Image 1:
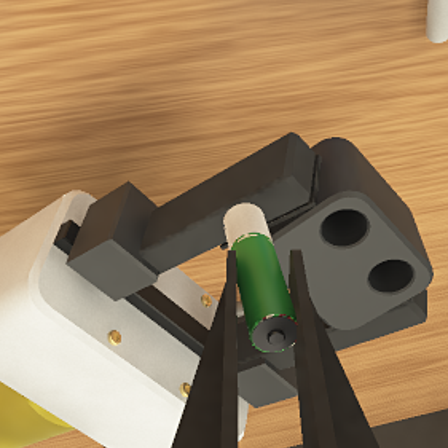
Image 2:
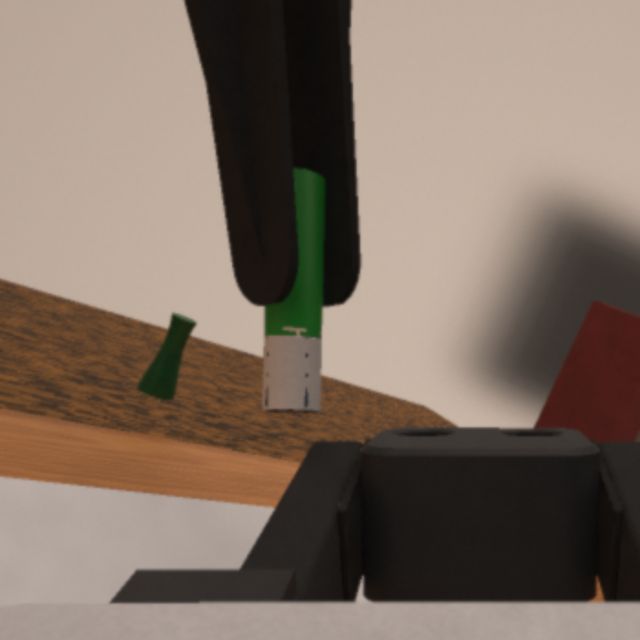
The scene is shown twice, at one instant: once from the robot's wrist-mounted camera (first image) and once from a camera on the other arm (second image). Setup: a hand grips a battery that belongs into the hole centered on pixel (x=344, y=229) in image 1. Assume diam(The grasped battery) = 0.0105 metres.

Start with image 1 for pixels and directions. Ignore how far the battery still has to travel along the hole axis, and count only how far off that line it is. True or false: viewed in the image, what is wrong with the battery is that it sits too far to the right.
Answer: False

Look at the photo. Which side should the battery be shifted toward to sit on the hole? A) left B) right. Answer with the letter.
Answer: B

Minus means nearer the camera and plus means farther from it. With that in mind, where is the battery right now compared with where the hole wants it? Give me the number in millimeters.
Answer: -12.4 mm

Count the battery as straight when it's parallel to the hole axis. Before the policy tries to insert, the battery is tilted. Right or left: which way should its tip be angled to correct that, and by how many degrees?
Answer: Right, 7 degrees

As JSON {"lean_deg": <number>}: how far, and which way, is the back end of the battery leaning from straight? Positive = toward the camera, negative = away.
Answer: {"lean_deg": 3}
